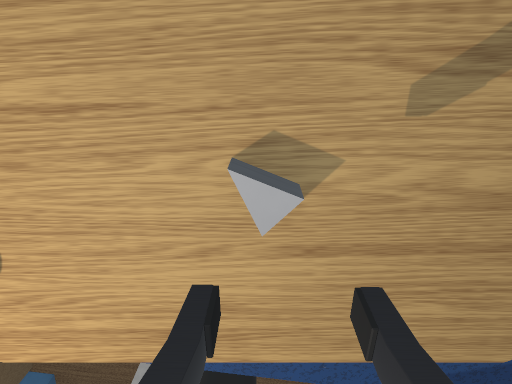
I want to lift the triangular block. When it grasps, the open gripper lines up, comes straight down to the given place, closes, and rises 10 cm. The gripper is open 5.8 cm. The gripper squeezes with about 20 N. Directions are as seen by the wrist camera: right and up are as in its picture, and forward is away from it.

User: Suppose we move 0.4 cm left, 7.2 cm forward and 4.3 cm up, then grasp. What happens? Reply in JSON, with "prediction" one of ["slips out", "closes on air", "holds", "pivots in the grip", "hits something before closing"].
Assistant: {"prediction": "holds"}

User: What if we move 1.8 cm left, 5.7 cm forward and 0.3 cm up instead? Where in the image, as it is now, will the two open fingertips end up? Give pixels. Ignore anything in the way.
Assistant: (203, 261) and (293, 263)

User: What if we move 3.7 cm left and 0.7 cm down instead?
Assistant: (137, 316) and (268, 318)

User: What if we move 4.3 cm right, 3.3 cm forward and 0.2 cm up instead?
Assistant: (304, 274) and (409, 275)

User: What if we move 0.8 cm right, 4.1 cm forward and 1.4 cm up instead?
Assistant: (241, 249) and (340, 250)

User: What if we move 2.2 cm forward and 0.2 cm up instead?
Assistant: (225, 280) and (337, 281)

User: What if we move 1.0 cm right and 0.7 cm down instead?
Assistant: (242, 314) and (374, 317)

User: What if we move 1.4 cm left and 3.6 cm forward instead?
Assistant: (203, 276) and (305, 277)

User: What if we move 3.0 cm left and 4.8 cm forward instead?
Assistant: (181, 270) and (276, 271)
